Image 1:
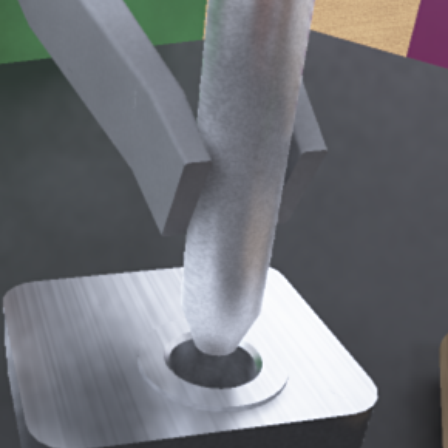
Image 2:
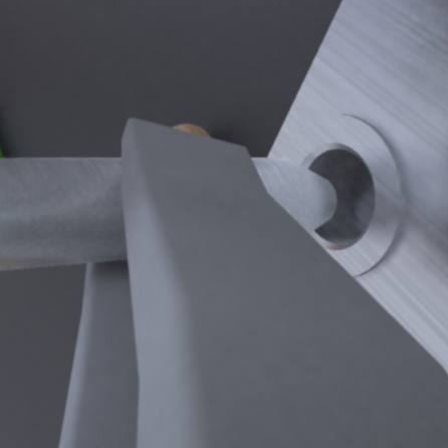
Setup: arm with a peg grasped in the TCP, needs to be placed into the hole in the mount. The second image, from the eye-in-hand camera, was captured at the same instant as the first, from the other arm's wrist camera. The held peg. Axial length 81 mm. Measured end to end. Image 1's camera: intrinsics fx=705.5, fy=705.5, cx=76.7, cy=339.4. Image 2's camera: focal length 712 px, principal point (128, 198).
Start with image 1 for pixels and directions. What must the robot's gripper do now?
It's lined up and straight, so push it straight in.
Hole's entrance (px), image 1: (212, 358)
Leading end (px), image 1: (215, 343)
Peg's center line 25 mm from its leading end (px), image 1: (228, 246)
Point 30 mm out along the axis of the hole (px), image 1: (228, 241)
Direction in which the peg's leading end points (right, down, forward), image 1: [0.01, 0.82, 0.58]
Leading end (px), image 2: (319, 200)
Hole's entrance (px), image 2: (331, 196)
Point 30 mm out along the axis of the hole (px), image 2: (218, 202)
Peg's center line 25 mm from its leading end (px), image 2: (224, 204)
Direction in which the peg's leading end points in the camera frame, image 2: [0.86, -0.03, 0.52]
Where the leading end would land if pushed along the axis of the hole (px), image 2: (332, 199)
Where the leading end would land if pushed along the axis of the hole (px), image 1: (213, 356)
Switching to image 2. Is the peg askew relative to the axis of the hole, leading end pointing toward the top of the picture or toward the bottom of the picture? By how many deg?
0 degrees
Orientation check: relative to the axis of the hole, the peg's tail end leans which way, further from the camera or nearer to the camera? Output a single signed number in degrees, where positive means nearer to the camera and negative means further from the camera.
0
